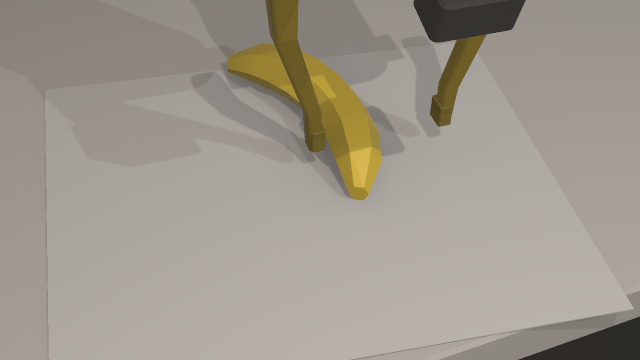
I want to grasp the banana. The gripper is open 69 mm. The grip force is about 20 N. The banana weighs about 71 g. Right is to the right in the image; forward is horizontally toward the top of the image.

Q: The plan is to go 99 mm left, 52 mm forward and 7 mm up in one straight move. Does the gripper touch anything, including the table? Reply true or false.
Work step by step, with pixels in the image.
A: Path of the gripper's tip: [378, 131] to [213, 65]
Height above the table: 16 mm to 23 mm
After 55 mm, a finger hits the banana at [353, 92].
Answer: true
